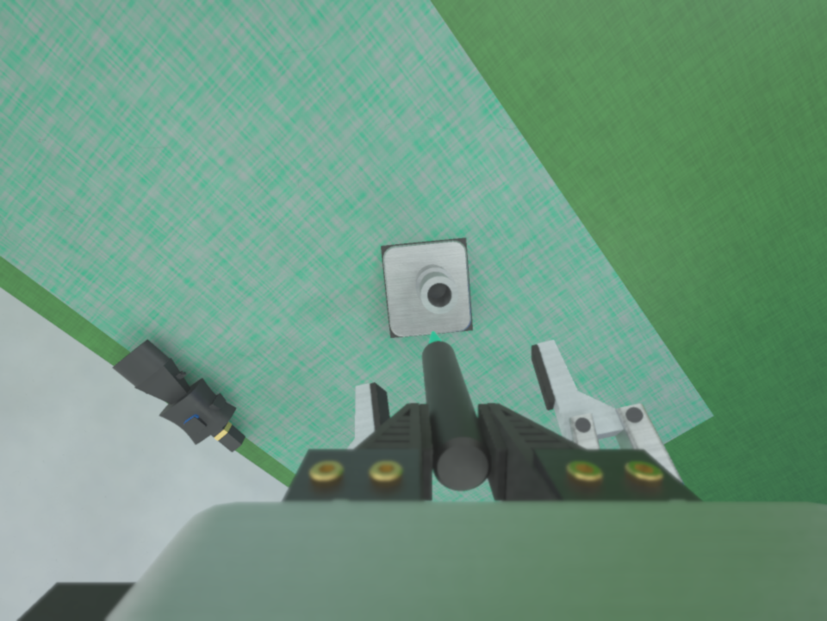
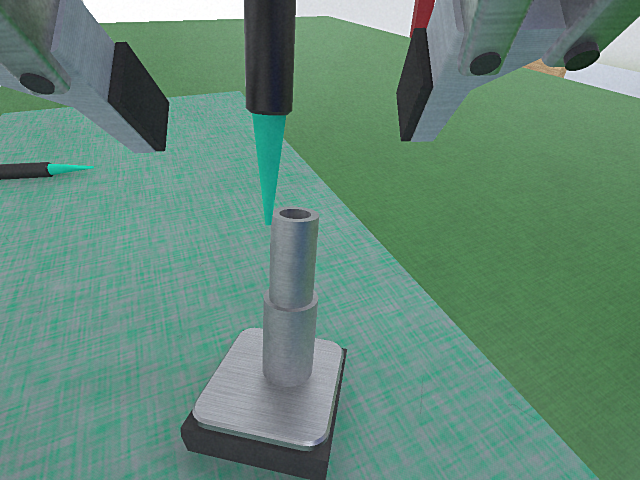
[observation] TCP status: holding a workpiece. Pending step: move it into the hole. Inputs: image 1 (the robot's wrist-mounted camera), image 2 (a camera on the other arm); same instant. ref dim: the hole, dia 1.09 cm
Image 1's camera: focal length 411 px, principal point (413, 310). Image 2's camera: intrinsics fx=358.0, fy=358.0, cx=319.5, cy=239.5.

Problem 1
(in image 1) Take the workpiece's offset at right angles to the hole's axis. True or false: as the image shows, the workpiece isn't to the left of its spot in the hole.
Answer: False
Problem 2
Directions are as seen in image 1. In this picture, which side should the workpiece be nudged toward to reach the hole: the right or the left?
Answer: It should be nudged toward the right.
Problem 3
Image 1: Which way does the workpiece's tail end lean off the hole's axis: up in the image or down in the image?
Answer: down
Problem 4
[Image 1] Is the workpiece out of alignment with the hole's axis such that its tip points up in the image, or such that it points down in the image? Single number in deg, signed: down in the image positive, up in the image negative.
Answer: -3
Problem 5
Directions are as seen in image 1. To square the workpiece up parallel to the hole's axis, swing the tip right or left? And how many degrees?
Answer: right, 1 deg
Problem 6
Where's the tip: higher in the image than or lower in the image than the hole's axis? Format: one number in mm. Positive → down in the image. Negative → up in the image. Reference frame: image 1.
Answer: 16.6
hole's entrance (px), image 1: (439, 295)
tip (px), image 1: (433, 332)
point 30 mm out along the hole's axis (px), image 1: (444, 305)
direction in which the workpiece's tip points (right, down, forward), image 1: [-0.01, -0.21, 0.98]
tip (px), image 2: (268, 224)
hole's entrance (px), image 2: (295, 213)
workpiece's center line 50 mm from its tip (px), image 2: (269, 33)
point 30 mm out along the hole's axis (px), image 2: (299, 121)
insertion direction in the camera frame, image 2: [-0.07, 0.92, 0.38]
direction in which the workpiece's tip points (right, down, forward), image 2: [-0.07, 0.90, 0.43]
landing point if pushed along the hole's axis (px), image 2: (268, 227)
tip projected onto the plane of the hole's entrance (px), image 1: (433, 332)
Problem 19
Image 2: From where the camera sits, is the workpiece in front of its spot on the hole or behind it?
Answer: in front
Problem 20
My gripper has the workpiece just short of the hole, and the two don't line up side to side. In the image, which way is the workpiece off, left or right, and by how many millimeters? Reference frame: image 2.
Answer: Left, 8.4 mm
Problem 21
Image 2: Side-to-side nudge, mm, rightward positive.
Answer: 8.4 mm
